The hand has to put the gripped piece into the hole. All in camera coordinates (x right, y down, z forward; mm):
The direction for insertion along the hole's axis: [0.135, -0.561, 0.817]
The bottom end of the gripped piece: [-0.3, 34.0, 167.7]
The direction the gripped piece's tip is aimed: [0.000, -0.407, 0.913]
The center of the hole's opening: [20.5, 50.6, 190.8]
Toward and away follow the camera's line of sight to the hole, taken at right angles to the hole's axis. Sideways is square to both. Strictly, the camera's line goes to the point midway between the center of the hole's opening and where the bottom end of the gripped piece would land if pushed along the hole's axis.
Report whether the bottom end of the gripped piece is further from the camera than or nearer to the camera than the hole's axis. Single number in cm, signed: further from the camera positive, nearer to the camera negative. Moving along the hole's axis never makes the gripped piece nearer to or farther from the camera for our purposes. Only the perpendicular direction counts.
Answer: -2.6
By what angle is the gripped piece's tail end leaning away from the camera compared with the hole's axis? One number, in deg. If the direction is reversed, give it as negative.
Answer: -11
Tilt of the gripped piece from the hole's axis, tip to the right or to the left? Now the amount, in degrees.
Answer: 7° left
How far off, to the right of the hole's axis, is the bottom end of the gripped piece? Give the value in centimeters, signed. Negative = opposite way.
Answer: -2.1
